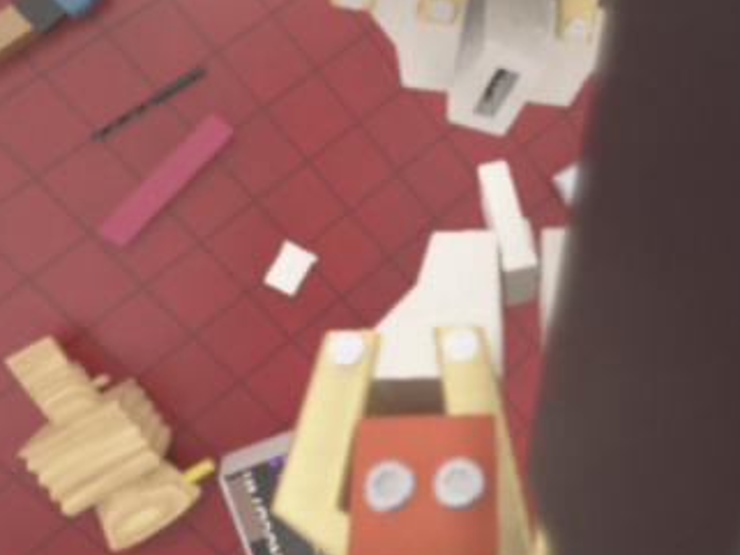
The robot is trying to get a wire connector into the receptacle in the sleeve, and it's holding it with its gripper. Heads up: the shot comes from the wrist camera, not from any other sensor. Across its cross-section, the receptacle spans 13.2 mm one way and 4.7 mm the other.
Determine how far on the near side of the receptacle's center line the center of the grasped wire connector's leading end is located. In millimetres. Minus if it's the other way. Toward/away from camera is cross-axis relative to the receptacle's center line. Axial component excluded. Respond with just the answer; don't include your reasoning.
1.3

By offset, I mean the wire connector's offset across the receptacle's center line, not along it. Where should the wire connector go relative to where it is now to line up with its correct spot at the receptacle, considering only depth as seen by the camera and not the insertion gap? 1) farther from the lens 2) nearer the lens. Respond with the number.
1

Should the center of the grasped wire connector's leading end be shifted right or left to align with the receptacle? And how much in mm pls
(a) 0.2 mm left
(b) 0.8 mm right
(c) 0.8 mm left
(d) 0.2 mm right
b

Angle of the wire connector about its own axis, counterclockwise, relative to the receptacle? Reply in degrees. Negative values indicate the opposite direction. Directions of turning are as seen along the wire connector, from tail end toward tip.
26

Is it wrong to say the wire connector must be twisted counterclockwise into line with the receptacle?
Yes

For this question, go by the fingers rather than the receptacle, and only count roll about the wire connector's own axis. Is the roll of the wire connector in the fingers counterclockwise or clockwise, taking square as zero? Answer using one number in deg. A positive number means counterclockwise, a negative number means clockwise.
-1

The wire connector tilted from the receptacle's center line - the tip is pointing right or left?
Left

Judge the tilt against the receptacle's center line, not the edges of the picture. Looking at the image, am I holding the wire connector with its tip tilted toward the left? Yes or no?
Yes

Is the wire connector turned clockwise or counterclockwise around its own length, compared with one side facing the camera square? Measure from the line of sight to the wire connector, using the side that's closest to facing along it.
Clockwise
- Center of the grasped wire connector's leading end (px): [493, 183]
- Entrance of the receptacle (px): [495, 94]
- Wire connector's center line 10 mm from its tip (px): [506, 234]
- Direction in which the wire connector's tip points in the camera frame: [-0.24, -0.88, 0.42]
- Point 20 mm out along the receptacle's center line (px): [497, 179]
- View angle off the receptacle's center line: 46 degrees
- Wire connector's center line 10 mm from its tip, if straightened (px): [494, 233]
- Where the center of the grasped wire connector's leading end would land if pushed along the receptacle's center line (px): [491, 89]
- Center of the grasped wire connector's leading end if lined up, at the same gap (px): [497, 188]
